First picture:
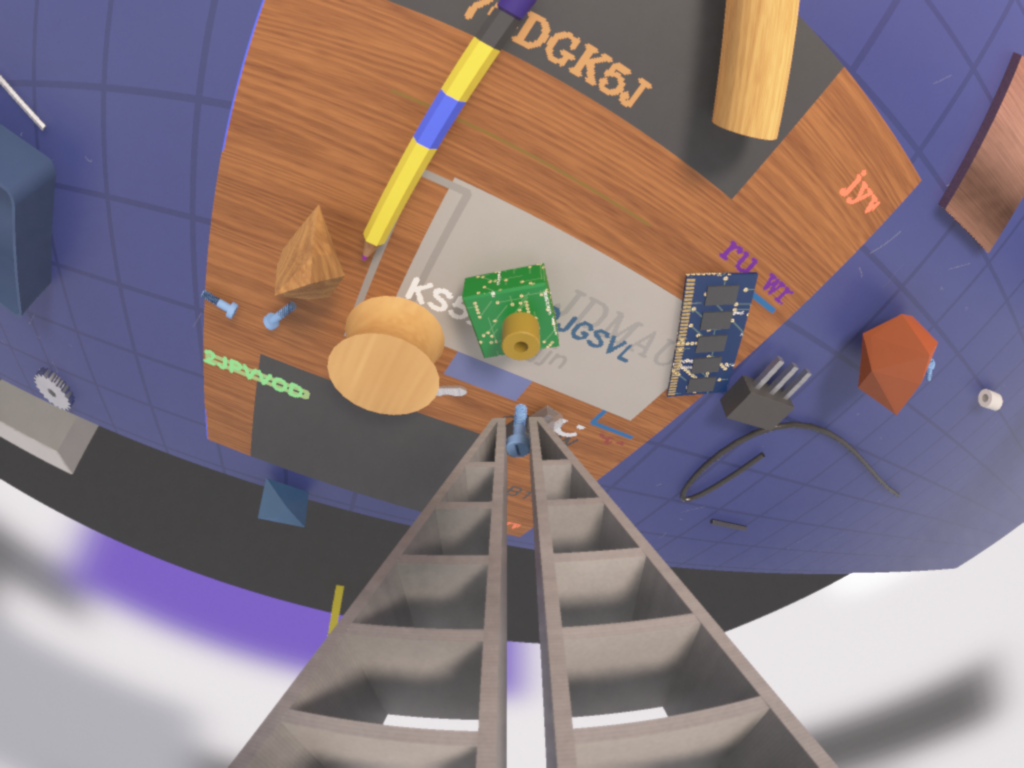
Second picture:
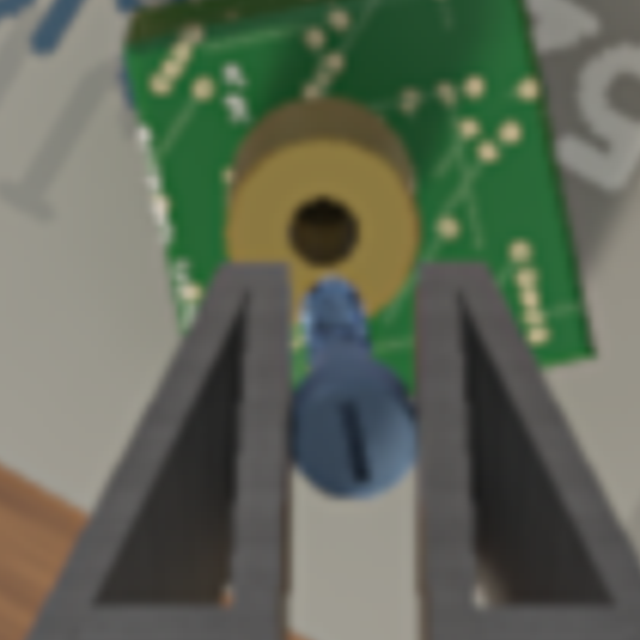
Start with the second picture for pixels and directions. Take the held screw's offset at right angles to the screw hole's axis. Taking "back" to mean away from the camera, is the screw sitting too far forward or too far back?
too far forward

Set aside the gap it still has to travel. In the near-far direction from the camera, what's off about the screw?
It's too near the camera.

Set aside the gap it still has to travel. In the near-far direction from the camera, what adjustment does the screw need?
Move it farther from the camera.

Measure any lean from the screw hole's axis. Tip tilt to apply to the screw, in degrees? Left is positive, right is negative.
-3°

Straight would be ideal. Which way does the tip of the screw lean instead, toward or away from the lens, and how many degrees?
Toward the lens, 6°

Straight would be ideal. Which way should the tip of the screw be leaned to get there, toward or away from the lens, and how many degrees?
Away from the lens, 6°
